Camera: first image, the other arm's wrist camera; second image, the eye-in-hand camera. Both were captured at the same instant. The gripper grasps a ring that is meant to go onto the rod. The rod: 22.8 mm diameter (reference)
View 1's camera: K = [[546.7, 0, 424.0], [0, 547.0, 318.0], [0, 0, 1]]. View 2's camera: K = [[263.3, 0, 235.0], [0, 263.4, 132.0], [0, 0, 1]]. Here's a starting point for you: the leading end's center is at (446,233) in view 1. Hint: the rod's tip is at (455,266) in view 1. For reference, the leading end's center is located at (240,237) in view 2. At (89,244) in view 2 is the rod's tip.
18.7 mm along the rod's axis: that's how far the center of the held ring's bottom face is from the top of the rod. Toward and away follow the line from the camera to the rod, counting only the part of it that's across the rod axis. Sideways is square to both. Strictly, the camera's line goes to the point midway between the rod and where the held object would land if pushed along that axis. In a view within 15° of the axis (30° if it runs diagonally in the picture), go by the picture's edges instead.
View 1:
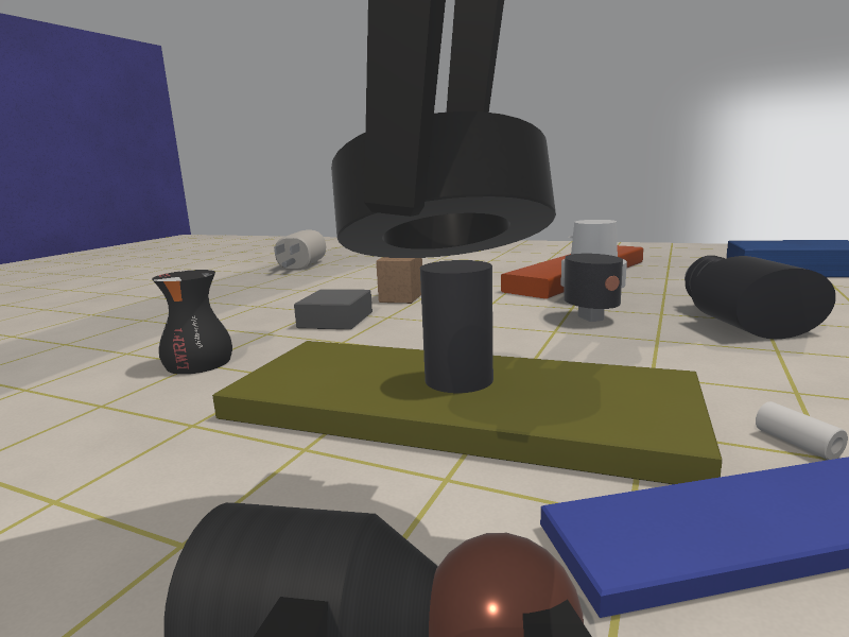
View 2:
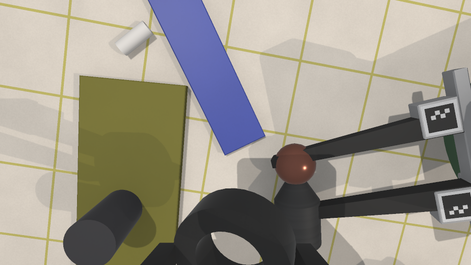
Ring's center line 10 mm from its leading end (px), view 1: (440,182)
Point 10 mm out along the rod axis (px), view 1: (455,234)
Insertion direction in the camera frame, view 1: [0.04, 0.96, 0.27]
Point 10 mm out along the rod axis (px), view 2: (77,257)
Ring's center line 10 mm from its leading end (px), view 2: (232,255)
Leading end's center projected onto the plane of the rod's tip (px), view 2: (237,215)
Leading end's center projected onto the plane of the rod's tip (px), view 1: (449,327)

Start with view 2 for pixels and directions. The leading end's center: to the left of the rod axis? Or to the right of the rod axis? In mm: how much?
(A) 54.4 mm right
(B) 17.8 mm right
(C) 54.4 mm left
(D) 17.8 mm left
A

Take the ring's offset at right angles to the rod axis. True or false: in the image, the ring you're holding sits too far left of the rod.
False

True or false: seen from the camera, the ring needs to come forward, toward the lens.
False

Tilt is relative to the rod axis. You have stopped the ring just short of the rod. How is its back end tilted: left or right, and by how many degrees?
Left, 14.5°

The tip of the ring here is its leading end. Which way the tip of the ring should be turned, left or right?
It should be turned to the left.

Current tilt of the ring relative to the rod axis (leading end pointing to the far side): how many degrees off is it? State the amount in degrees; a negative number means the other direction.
-16.9
